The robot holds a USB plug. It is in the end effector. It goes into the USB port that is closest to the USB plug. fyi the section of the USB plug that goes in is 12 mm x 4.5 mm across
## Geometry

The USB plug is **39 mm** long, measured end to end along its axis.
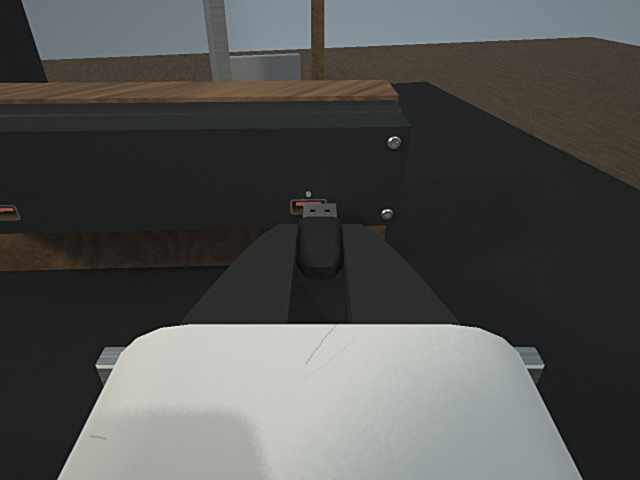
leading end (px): [320, 208]
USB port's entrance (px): [308, 206]
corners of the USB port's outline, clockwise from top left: [291, 200], [325, 200], [325, 212], [292, 213]
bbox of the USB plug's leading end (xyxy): [303, 203, 336, 213]
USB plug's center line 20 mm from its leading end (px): [320, 237]
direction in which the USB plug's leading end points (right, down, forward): [0.00, -0.55, 0.84]
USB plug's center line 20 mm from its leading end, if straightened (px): [322, 237]

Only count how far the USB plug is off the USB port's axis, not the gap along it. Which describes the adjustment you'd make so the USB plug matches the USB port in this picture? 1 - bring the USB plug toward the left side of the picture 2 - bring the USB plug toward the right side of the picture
1

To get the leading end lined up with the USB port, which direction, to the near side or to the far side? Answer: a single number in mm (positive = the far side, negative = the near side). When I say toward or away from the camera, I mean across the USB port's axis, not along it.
1.1

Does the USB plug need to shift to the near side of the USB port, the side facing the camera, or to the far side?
far

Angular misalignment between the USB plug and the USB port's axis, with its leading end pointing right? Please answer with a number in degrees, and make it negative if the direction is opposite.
3
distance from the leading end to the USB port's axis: 4.4 mm
